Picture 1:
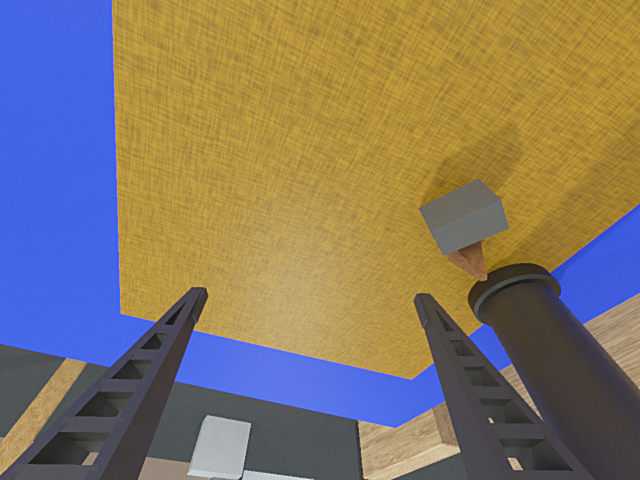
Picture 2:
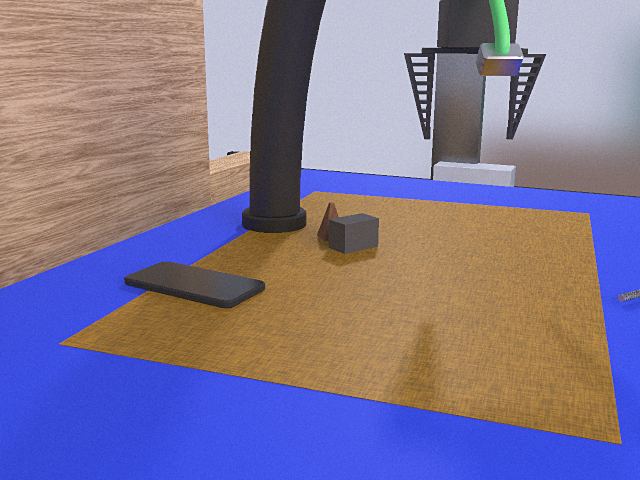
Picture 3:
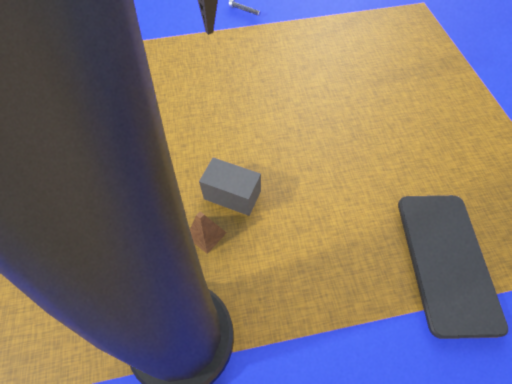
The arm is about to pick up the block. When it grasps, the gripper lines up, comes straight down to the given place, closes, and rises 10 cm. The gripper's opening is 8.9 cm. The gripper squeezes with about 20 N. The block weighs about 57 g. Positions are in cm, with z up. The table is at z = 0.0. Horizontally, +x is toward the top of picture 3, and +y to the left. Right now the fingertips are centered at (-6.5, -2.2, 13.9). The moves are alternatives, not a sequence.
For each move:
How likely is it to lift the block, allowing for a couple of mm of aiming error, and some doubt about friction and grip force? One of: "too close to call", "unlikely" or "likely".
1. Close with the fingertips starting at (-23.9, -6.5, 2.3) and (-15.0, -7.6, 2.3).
likely
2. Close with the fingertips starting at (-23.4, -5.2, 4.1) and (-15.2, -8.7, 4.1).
unlikely
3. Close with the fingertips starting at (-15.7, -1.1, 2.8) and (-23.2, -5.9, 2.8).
unlikely
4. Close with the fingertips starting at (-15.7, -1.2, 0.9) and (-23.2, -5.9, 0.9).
unlikely
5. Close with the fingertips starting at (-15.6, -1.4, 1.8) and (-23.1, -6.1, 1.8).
unlikely
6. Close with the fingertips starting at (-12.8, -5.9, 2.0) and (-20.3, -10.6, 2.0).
unlikely
